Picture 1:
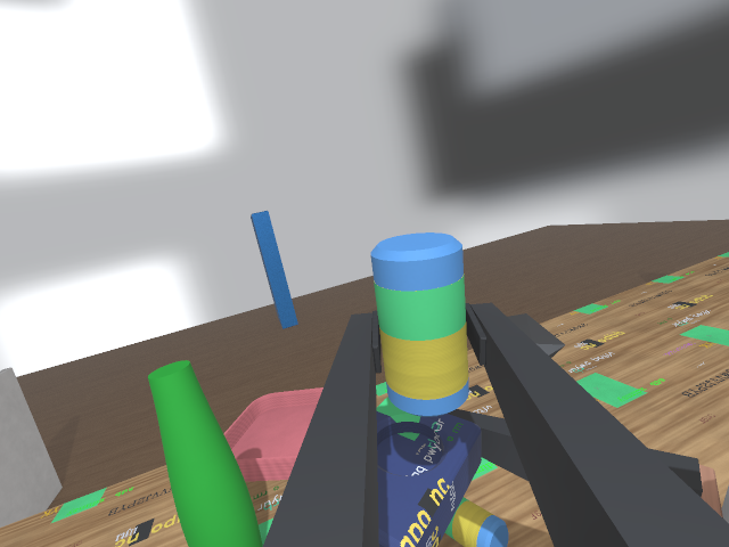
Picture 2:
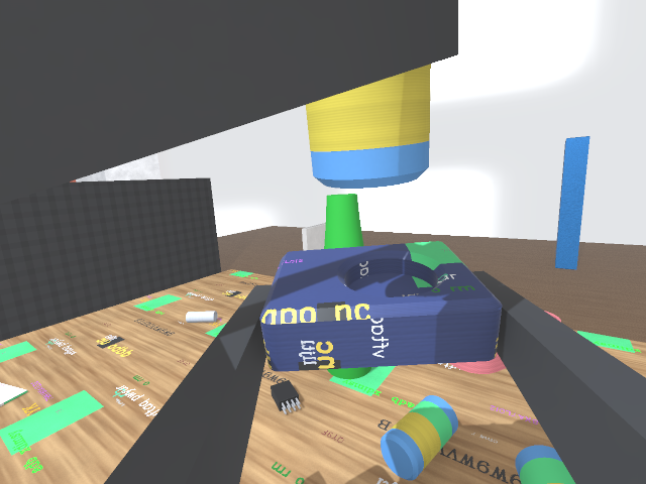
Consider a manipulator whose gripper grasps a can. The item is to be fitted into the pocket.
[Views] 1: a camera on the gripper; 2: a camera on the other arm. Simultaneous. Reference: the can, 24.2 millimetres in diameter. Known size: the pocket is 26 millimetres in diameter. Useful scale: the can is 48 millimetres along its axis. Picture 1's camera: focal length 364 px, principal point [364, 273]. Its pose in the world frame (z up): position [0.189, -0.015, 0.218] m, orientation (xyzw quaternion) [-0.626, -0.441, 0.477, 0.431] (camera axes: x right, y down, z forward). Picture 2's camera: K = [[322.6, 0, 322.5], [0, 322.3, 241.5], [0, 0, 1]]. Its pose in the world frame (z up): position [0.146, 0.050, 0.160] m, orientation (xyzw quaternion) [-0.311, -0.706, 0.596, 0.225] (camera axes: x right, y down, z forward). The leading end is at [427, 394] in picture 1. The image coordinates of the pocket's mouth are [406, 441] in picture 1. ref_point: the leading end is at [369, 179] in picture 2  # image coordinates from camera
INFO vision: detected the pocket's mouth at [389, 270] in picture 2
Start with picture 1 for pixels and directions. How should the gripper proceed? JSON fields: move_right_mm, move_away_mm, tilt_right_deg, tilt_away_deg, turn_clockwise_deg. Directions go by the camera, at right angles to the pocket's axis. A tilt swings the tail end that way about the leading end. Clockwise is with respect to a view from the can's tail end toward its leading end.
{"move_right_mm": -8.2, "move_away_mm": 12.4, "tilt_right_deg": 1, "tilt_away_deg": 0, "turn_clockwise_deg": 0}
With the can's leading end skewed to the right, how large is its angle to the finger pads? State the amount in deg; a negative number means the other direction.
1
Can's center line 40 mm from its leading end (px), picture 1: [417, 268]
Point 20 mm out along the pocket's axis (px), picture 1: [402, 394]
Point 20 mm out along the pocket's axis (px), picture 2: [388, 201]
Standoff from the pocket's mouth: 28 mm
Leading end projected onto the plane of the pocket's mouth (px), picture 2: [373, 295]
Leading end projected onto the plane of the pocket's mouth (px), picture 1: [432, 469]
